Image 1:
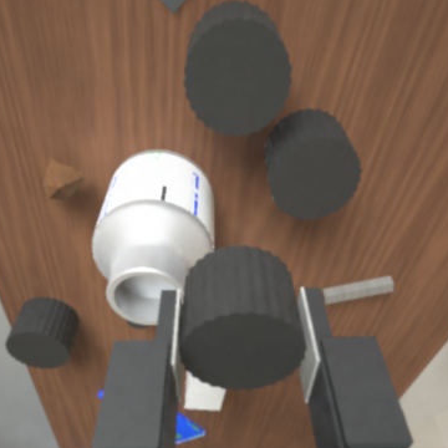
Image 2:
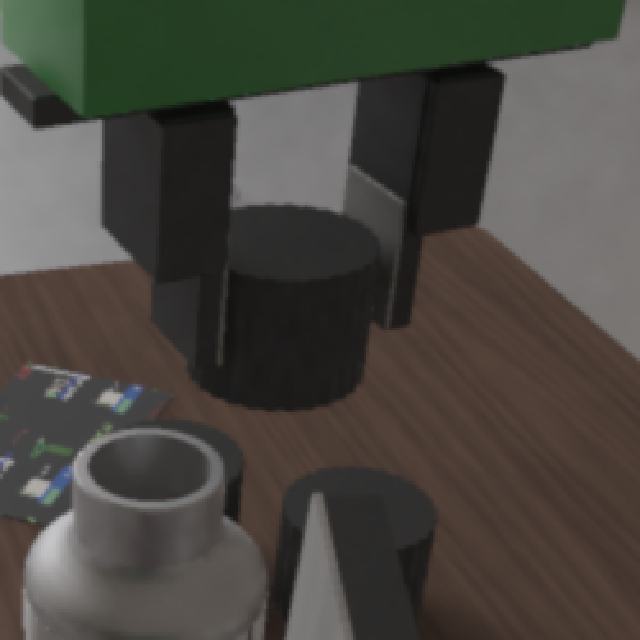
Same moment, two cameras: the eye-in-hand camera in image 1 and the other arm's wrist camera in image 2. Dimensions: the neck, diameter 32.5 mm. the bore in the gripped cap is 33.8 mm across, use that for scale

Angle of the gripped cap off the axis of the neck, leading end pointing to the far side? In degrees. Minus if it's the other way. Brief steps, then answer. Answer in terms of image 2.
If it were straight, the gripped cap would be seen about 61° from end-on
It's seen about 62° from end-on
Its back end leans 62 - 61 = 1° to the far side, so its leading end points to the near side
So: -1
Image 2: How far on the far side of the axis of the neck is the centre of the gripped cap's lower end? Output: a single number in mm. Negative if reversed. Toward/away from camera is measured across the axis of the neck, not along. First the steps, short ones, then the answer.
Image 2: leading end at (273, 367), neck at (149, 466)
Image 1: leading end at (238, 288), neck at (147, 299)
Let g be the gap along the axis, d the offset away from image 2's camera, and s the offset to the right in image 2
s ≈ 25.4 mm
In image 2 it looks 23.1 mm out along the axis: 0.84 g + 0.54 d - 0.03 s = 23.1
In image 1 it looks -9.0 mm out along the axis: 0.72 g - 0.67 d + 0.17 s = -9.0
Solving: g = 9.2 mm, d = 29.8 mm
So: 29.8
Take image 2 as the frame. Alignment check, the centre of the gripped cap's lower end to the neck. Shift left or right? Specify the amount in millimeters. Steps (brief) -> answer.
Leading end at (273, 367), neck at (149, 466)
Gap along the axis ≈ 9.2 mm
Pushed straight on, it lands at (270, 403)
Its miss has a component of 116.0 px right
Scale that way ≈ 4.57 px/mm
Offset = 116.0 / 4.57 = 25.4 mm
So: left, 25.4 mm
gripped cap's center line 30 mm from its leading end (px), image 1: (242, 354)
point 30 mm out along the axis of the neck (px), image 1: (137, 360)
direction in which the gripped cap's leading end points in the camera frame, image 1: [-0.01, -0.72, 0.70]
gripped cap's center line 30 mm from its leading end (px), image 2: (285, 242)
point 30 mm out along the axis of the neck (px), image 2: (154, 341)
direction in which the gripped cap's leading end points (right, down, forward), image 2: [0.02, 0.81, 0.59]
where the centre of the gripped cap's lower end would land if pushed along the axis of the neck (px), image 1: (237, 271)
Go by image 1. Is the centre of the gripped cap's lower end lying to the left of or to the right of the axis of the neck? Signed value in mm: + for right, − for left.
34.6
